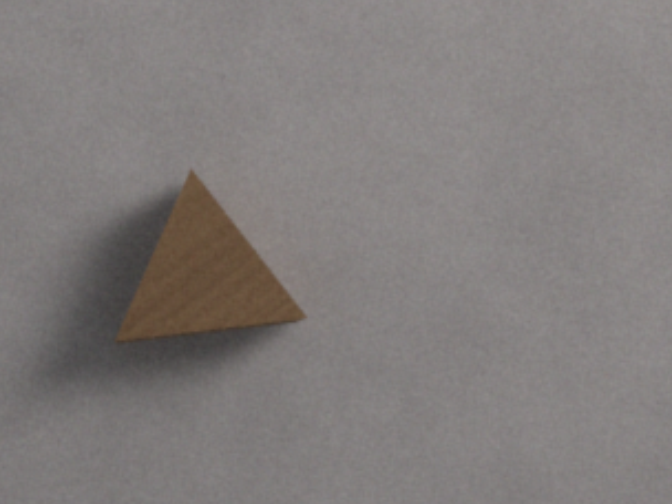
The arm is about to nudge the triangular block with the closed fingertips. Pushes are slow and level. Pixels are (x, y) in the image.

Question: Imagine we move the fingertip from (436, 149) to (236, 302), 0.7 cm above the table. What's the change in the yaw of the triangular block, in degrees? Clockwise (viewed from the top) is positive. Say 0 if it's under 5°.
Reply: 39
